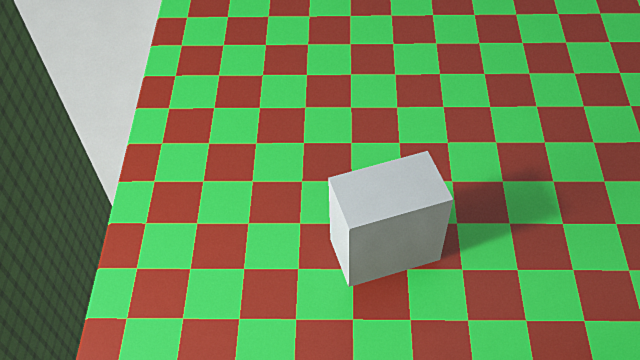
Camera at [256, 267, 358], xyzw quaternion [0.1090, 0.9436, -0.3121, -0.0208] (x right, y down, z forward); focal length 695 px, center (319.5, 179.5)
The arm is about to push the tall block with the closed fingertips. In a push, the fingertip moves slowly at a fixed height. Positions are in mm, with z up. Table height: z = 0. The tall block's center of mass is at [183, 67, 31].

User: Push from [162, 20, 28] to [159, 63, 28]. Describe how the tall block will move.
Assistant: It slides, and turns clockwise by about 35° (seen from above).
